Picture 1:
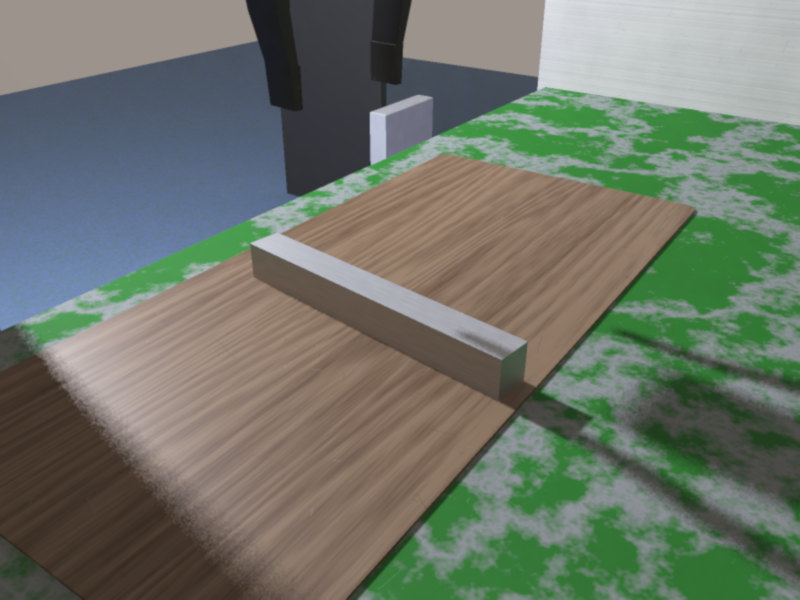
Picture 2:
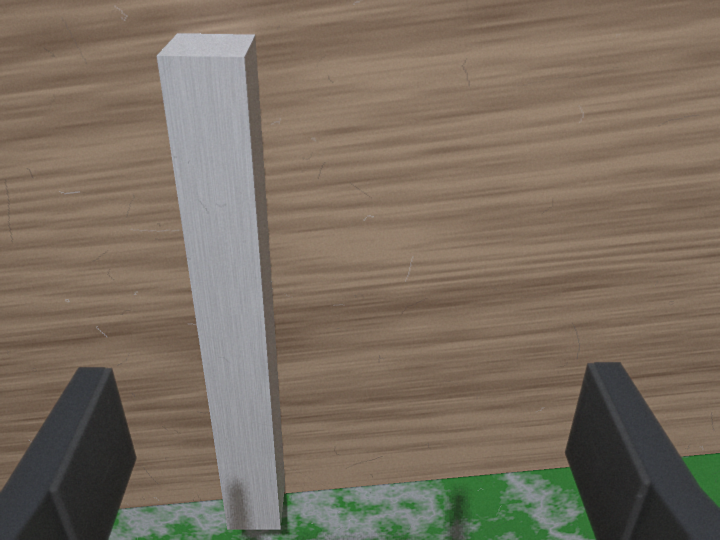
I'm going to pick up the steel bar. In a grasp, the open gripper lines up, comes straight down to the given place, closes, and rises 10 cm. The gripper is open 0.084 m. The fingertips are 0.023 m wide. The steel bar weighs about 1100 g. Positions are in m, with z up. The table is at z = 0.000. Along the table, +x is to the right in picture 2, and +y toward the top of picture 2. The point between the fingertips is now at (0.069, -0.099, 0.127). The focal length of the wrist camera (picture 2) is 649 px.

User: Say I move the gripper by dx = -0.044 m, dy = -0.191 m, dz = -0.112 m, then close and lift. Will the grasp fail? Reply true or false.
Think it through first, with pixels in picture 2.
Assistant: Open fingertips: (177, 529) and (349, 526)
Their height above the table: 0.015 m
Way in: clear.
Between the pads: nothing. They close 0.003 m to the side of it.
Answer: true
